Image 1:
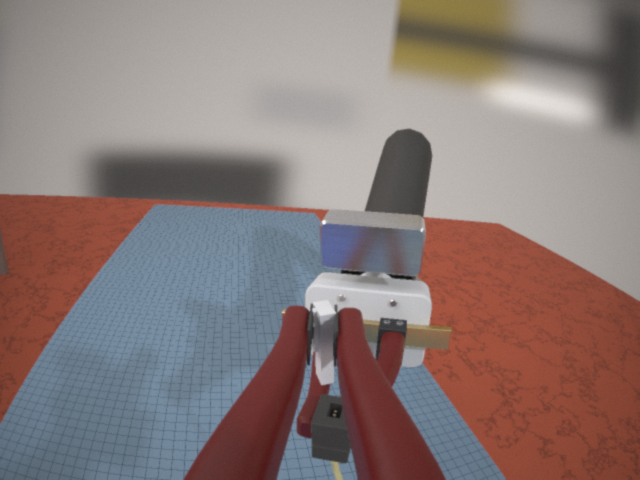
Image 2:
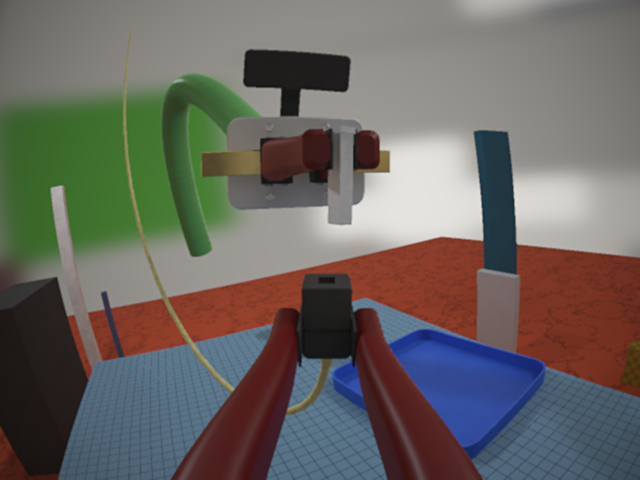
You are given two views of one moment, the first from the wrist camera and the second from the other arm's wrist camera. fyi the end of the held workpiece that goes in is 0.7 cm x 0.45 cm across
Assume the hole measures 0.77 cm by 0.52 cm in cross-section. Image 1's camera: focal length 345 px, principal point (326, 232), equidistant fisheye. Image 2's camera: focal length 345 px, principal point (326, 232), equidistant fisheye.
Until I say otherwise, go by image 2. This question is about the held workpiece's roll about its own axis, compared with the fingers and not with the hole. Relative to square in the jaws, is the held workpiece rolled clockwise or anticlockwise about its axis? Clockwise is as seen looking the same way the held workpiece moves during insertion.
anticlockwise
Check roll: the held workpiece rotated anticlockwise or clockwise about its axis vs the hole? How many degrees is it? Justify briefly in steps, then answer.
Across its tip, its midline runs from (333, 224) to (345, 224)
Matched to the hole, that would run from (332, 224) to (347, 224)
So it's rolled about 30° anticlockwise
=> 30 deg anticlockwise
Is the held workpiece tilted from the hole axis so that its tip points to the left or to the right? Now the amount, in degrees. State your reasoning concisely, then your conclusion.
Tip at (339, 224)
20 mm back along its center line: (340, 159)
If it were straight, that would be at (339, 159)
The difference has a component of 0.8 px to the right
At about 3.28 px/mm, that's 0.8 / 3.28 = 0.2 mm
Its tail end leans asin(0.2 / 20) = 1° that way, so its tip points to the left
=> 1 deg left
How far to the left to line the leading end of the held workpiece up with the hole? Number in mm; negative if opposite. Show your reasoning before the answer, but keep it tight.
Tip at (339, 224), hole at (326, 280)
Gap along the axis ≈ 17.3 mm
Pushed straight in, it lands at (339, 279)
Its miss has a component of 12.5 px to the right
Scale that way ≈ 3.2 px/mm
Offset = 12.5 / 3.2 = 3.9 mm
=> 3.9
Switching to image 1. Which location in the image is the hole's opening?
(335, 410)
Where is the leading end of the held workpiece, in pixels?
(324, 378)
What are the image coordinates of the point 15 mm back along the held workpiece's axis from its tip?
(324, 345)
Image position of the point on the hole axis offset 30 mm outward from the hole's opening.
(337, 348)
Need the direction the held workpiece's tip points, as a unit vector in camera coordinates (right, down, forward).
[0.01, 0.95, 0.31]
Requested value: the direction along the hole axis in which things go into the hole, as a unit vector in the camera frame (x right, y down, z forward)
[-0.02, 0.96, 0.28]
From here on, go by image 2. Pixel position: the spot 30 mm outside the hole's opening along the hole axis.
(326, 182)
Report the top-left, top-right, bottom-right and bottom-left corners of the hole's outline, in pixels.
(318, 277), (334, 277), (335, 283), (318, 283)
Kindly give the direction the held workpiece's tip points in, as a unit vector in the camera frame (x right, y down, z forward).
[-0.01, 1.00, 0.09]
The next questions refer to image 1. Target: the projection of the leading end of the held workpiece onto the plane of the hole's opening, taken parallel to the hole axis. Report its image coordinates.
(324, 411)
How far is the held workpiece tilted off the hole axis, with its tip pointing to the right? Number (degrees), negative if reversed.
1
